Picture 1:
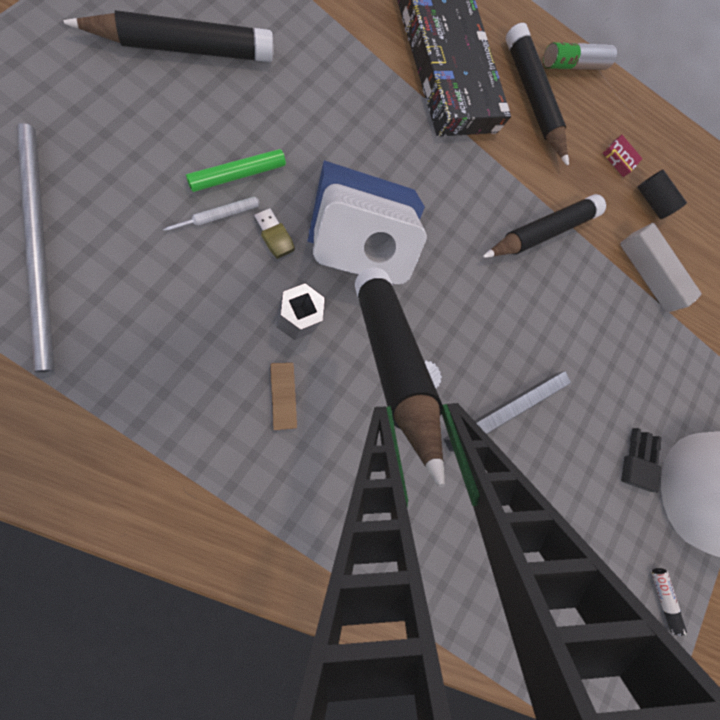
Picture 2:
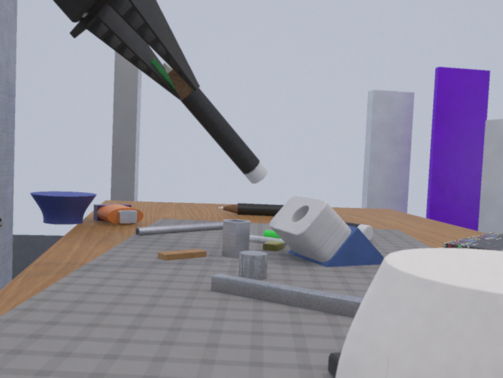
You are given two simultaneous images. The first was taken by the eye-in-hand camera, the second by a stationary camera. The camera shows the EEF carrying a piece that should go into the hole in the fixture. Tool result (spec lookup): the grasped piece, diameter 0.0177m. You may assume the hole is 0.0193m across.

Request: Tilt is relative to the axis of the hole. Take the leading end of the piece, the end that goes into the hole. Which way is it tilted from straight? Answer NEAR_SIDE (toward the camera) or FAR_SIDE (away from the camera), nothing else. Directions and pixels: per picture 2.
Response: FAR_SIDE
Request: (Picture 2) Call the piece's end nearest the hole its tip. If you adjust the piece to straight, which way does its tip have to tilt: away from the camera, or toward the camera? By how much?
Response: Toward the camera, 3.1 degrees
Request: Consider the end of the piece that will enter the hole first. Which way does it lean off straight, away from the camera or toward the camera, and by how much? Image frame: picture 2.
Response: Away from the camera, 3.1°
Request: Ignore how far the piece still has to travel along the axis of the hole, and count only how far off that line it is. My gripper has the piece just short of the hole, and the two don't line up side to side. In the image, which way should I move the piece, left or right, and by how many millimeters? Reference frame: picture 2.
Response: Right, 4.1 mm
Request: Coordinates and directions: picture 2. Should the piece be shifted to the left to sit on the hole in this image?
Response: No
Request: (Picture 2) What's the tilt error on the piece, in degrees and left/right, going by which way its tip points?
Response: 2.2° left
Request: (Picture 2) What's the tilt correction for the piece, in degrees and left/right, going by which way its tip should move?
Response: 2.2° right
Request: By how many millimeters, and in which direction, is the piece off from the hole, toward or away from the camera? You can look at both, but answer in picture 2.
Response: 8.0 mm away from the camera
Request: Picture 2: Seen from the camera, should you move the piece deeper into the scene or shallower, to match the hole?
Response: Shallower
